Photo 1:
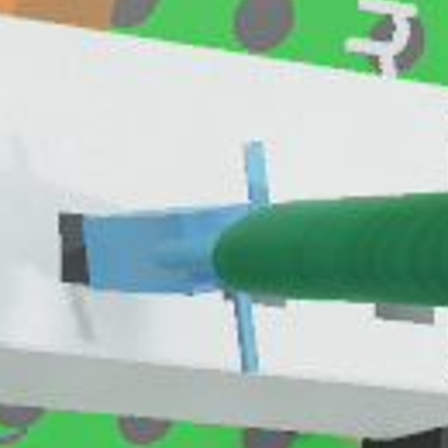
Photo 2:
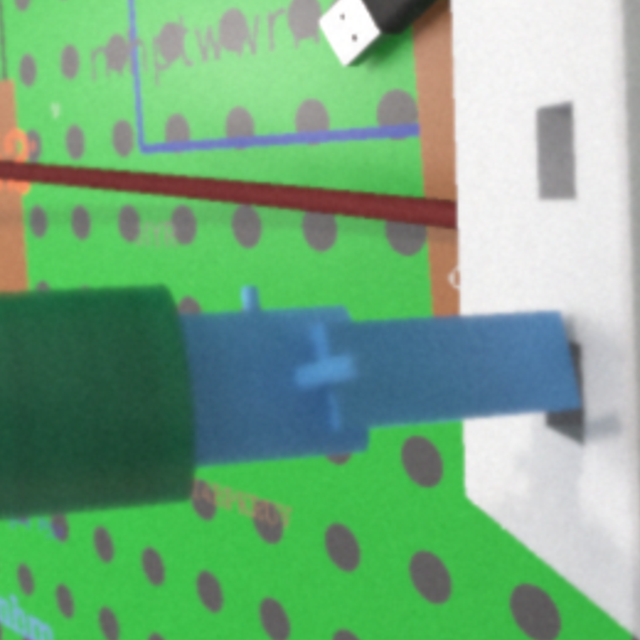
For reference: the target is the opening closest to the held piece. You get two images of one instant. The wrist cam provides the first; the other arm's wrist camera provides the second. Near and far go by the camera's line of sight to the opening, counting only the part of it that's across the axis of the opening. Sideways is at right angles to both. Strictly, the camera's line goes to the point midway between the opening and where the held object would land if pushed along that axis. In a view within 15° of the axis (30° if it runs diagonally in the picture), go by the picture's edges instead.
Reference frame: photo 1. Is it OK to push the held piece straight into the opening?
Not yet. Swing the held piece's back end 14 deg toward the top of the picture and 10 deg further from the camera, pivoting on its tip. Twist it 14 deg clockwise, as seen from its back end. Move the held piece 0.9 mm toward the top of the picture and 1.2 mm nearer to the camera. Then slide it straight in.
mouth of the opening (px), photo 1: x=93, y=250
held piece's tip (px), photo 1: x=117, y=249
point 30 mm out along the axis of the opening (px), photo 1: x=306, y=124
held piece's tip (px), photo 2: x=541, y=363
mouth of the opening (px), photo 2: x=562, y=386
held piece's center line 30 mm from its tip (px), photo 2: x=104, y=395
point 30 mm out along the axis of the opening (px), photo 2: x=106, y=389
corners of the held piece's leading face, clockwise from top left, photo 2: x=504, y=323, x=562, y=309, x=583, y=407, x=522, y=415
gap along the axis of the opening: 1.4 mm
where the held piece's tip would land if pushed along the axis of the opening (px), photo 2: x=562, y=363
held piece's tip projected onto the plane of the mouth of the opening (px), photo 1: x=109, y=253
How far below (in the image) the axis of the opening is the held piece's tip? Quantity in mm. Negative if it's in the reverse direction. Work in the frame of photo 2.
-1.5
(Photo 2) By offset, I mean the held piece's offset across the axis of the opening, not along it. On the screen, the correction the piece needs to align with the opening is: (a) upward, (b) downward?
(b) downward
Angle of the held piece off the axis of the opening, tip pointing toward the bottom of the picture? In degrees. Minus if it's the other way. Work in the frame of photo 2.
-3
